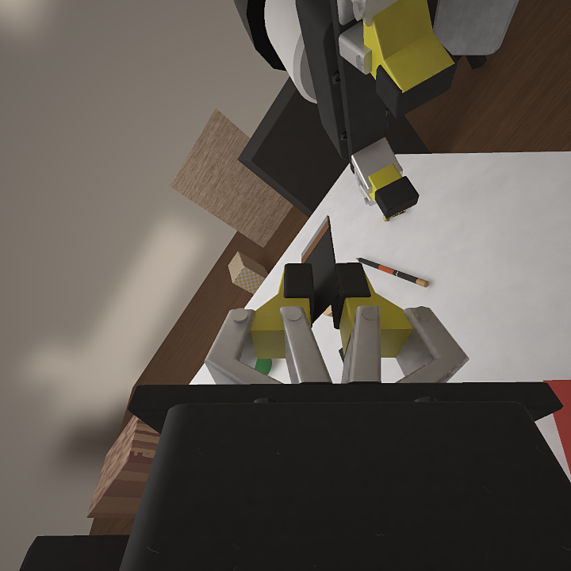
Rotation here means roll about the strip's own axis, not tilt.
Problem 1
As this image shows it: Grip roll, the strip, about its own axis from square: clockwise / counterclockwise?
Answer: Clockwise

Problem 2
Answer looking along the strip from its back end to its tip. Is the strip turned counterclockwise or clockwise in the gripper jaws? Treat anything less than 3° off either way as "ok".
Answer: Clockwise
